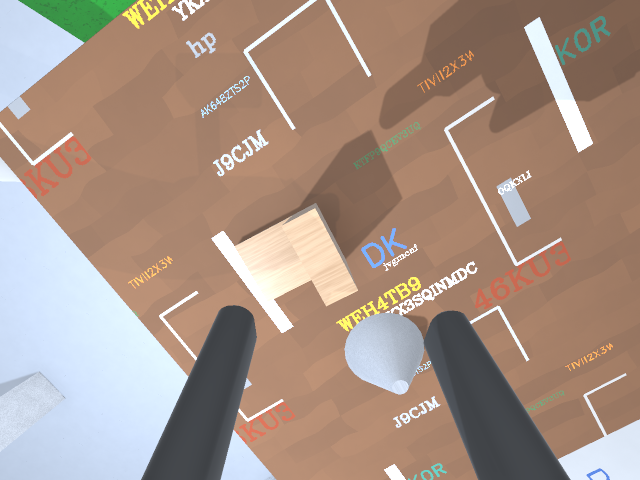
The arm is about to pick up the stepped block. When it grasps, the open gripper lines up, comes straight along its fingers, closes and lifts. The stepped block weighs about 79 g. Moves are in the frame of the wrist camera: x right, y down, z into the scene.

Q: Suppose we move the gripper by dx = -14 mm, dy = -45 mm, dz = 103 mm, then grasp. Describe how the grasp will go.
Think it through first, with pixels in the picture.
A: Open fingertips: (271, 223) and (351, 225)
Their height above the table: 28 mm
Way in: clear.
The fingers overlap it by 53 mm from their tips.
Width at the pads: 36 mm
Once gripped, the pads press on it head-on.
Weight: about 79 g
Center of mass: (309, 249)
The pads can hold that.
Answer: It's held firmly, and lifts cleanly.

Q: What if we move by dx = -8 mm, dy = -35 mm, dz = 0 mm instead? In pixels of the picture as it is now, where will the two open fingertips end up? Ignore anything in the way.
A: (235, 231) and (405, 236)

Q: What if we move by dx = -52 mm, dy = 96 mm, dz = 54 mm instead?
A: (191, 458) and (299, 460)
